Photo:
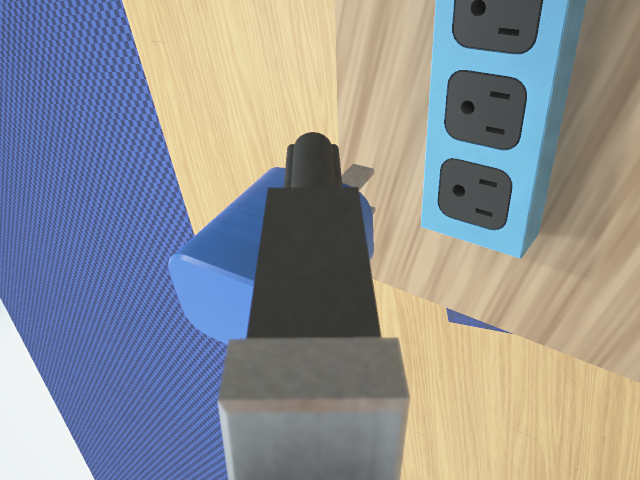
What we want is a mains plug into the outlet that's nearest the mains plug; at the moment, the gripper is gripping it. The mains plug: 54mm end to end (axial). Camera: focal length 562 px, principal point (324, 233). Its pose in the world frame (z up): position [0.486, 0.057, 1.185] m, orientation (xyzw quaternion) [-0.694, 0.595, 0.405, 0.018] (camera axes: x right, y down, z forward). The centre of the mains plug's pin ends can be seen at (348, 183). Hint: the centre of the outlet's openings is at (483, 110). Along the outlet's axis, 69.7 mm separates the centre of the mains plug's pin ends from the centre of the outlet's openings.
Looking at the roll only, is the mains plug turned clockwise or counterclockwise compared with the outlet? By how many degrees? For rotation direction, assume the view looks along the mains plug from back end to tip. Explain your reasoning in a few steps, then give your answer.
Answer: Across its tip, its midline runs from (323, 176) to (375, 190)
Matched to the outlet, that would run from (323, 177) to (375, 189)
So it's rolled about 1° clockwise
=> Clockwise, 1 deg
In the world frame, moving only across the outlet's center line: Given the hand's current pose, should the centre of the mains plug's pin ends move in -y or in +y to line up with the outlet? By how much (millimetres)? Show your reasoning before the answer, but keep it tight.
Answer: Move right ≈ 10.3 mm, along [-0.05, -1.00, 0.00]
Move down in the image ≈ -0.7 mm, along [-1.00, 0.05, 0.00]
y: 10.3 × -1.0 + -0.7 × 0.05 = -10.3 mm
=> -y, 10.3 mm
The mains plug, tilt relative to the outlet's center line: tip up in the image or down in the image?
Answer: Up
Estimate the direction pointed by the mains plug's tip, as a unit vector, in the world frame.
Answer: [0.12, 0.09, -0.99]
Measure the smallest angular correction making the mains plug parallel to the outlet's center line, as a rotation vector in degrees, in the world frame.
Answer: [-5, 7, 0]
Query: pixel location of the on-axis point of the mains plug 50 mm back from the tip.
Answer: (240, 301)
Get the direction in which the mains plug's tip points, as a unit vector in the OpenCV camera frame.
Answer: [0.50, -0.58, 0.64]
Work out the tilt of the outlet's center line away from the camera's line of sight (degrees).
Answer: 28 deg
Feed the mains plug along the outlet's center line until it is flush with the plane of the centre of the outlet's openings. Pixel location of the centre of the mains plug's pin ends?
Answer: (456, 106)
